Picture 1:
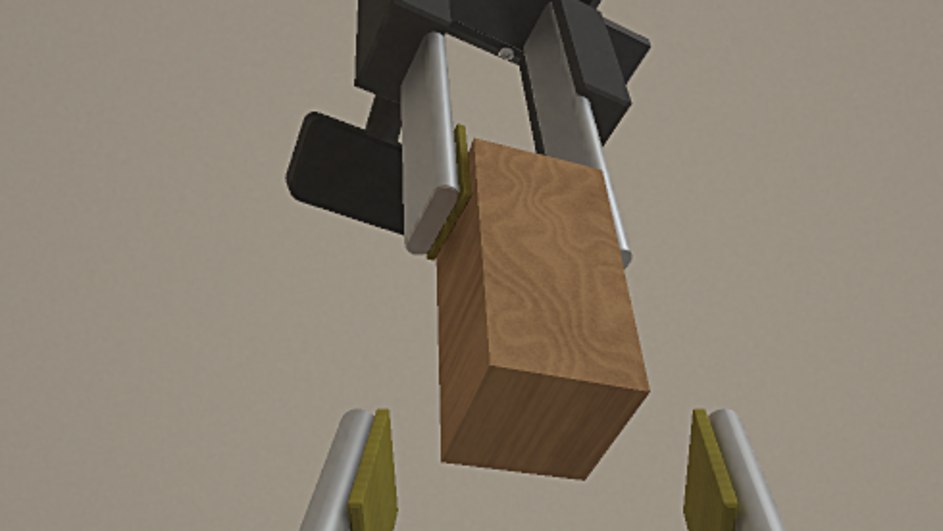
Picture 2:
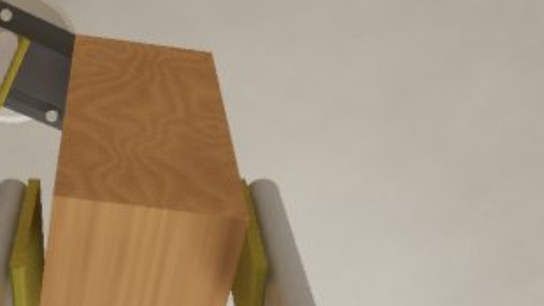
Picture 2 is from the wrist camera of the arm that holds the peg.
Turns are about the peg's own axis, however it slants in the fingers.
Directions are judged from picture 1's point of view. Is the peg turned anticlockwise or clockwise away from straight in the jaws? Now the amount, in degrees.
8 deg anticlockwise
